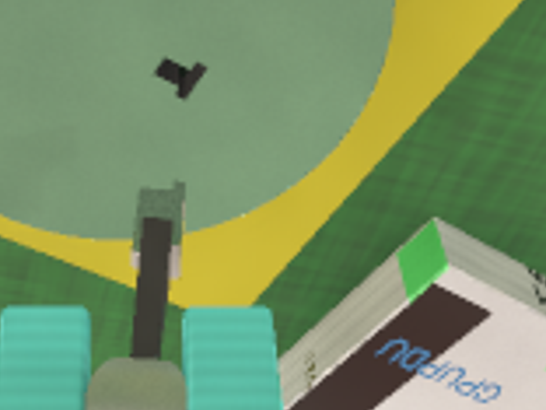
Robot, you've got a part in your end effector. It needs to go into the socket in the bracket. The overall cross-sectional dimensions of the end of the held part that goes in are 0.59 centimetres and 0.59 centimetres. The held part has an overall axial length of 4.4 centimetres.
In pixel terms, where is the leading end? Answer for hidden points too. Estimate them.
(162,196)

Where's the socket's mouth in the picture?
(177,75)

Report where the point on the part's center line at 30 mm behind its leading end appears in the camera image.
(142,383)

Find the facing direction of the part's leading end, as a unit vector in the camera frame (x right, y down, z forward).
[0.09, -0.76, 0.64]

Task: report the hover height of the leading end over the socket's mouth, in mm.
25 mm

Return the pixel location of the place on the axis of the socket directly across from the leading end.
(183,185)

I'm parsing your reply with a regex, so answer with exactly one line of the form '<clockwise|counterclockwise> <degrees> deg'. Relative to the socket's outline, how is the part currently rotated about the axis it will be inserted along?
counterclockwise 29 deg

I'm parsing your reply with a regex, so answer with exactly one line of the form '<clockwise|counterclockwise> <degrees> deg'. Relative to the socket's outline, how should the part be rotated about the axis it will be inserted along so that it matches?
clockwise 29 deg

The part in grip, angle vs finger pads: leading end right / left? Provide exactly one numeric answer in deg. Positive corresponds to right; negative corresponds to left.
5

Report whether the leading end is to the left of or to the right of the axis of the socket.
left

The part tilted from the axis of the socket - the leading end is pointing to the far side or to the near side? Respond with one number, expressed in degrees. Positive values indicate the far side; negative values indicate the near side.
-3

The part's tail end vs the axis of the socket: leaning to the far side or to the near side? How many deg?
far side, 3°

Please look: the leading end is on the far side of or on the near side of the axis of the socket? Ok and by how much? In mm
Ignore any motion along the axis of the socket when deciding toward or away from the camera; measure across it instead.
far side, 2 mm
